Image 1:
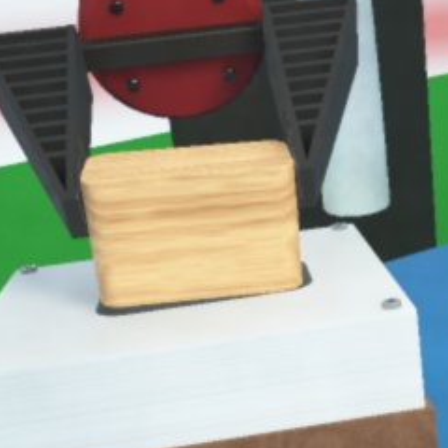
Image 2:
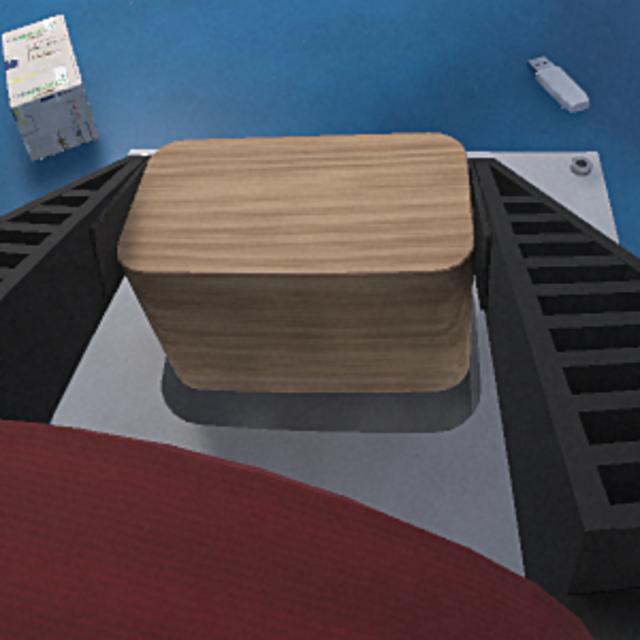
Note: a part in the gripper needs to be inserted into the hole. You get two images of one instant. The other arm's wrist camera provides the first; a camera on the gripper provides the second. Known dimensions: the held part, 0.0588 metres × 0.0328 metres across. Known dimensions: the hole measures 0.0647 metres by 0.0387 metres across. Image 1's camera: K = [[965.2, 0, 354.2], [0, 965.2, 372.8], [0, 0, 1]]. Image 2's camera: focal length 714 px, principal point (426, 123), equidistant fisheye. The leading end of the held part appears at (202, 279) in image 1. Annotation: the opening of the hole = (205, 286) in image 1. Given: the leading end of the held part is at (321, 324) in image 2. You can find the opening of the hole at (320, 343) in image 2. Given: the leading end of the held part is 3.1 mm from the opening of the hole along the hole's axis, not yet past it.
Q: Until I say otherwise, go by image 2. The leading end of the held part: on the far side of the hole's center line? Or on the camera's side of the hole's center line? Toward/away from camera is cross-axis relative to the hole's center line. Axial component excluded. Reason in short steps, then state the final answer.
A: Image 2: leading end at (321, 324), hole at (320, 343)
Image 1: leading end at (202, 279), hole at (205, 286)
Let g be the gap along the axis, d the offset away from image 2's camera, and s the offset to the right in image 2
s ≈ 1.1 mm
In image 2 it looks 3.9 mm out along the axis: 0.47 g + 0.88 d - 0.01 s = 3.9
In image 1 it looks 2.2 mm out along the axis: 0.97 g - 0.25 d - 0.05 s = 2.2
Solving: g = 3.1 mm, d = 2.8 mm
=> far side
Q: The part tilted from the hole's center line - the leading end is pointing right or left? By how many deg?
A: right, 1°
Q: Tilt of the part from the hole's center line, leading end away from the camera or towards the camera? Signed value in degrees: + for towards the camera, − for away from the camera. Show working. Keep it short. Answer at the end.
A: Leading end at (321, 324)
30 mm back along its center line: (299, 224)
If it were straight, that would be at (306, 238)
The difference has a component of 16.4 px away from the camera
At about 4.66 px/mm, that's 16.4 / 4.66 = 3.5 mm
Its rear end leans asin(3.5 / 30) = 7° that way, so its leading end points towards the camera
=> 7
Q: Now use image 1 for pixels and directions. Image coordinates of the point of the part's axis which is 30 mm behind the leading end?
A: (190, 182)
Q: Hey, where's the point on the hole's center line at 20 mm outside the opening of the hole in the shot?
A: (194, 222)
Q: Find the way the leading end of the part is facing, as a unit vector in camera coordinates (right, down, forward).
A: [0.04, 0.89, 0.45]
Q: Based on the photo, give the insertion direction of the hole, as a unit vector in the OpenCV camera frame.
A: [0.11, 0.93, 0.36]
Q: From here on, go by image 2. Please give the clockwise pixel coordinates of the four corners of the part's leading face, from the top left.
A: (199, 263), (462, 259), (471, 390), (169, 388)
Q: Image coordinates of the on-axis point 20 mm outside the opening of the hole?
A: (310, 293)
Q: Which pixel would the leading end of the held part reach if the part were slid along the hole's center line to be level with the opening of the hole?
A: (323, 331)
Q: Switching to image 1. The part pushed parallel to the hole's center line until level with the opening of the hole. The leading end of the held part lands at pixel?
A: (203, 289)
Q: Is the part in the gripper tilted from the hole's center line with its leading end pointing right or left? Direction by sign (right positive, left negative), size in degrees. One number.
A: -3
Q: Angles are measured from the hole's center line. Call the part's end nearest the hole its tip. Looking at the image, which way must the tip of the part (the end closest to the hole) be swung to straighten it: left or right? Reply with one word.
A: right
